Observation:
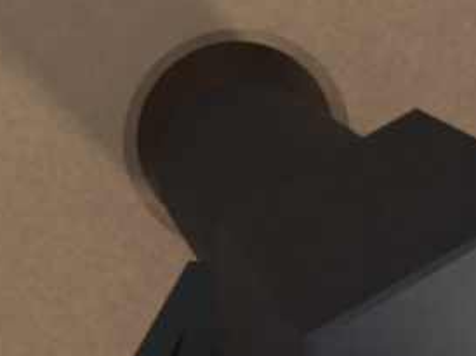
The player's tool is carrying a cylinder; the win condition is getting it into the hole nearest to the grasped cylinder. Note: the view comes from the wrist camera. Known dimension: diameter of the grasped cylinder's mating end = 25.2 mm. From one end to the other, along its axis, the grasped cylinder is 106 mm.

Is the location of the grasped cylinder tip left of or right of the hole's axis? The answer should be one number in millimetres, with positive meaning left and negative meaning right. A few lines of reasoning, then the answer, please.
Tip at (244, 165), hole at (238, 141)
Gap along the axis ≈ 4.4 mm
Pushed straight in, it lands at (240, 159)
Its miss has a component of 1.1 px right
Scale that way ≈ 6.87 px/mm
Offset = 1.1 / 6.87 = 0.2 mm
Final answer: -0.2

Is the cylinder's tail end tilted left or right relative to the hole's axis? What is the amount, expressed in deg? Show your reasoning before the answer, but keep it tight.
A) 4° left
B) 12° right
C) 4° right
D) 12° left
Tip at (244, 165)
50 mm back along its center line: (334, 257)
If it were straight, that would be at (304, 259)
The difference has a component of 31.1 px right
At about 9.19 px/mm, that's 31.1 / 9.19 = 3.4 mm
Its tail end leans asin(3.4 / 50) = 4° that way, so its tip points left
Final answer: C

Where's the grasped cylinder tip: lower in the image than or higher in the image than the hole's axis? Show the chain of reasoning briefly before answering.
Tip at (244, 165), hole at (238, 141)
Gap along the axis ≈ 4.4 mm
Pushed straight in, it lands at (240, 159)
Its miss has a component of 18.1 px down in the image
Scale that way ≈ 6.73 px/mm
Offset = 18.1 / 6.73 = 2.7 mm
Final answer: lower
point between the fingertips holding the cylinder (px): (416, 288)
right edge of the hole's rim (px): (336, 137)
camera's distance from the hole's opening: 19.4 cm
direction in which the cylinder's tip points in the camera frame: [-0.32, -0.20, 0.93]
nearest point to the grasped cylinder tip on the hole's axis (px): (242, 147)
